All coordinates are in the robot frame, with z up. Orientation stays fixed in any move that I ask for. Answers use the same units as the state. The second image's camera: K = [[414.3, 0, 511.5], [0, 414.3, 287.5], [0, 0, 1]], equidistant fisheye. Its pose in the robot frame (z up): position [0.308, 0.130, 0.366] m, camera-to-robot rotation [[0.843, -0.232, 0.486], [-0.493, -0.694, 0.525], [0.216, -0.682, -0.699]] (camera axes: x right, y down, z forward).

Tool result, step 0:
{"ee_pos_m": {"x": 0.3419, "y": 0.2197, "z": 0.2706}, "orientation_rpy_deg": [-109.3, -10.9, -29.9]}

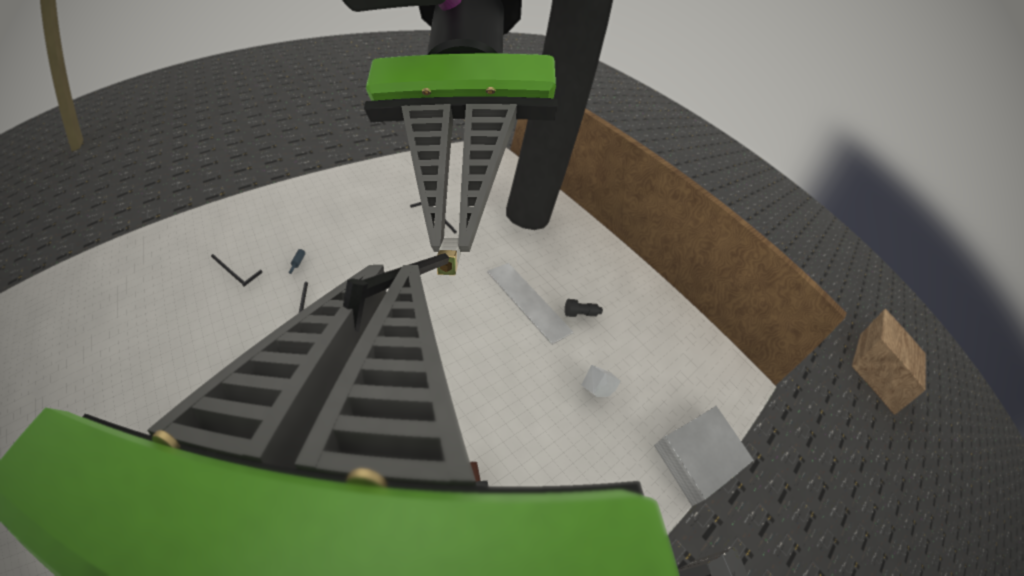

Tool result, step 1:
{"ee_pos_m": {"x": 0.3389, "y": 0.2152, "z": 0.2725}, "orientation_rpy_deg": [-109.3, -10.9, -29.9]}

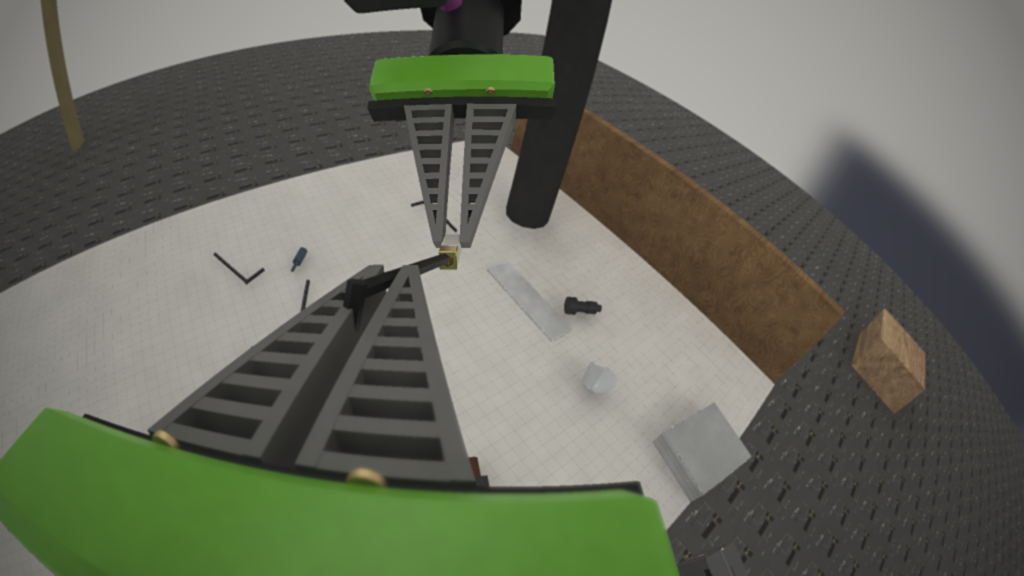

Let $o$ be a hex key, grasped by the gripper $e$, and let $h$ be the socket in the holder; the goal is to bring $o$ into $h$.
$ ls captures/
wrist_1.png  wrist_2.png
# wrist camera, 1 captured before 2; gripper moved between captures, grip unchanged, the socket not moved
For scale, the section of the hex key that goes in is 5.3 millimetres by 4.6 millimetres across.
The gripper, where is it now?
{"x": 0.3389, "y": 0.2152, "z": 0.2725}
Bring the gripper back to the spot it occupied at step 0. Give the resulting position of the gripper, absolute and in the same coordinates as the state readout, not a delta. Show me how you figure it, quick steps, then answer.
Now at {"x": 0.3389, "y": 0.2152, "z": 0.2725}
Move by {"x": 0.0030, "y": 0.0045, "z": -0.0019}
x: 0.3389 + 0.0030 = 0.3419
y: 0.2152 + 0.0045 = 0.2197
z: 0.2725 - 0.0019 = 0.2706
Final answer: {"x": 0.3419, "y": 0.2197, "z": 0.2706}
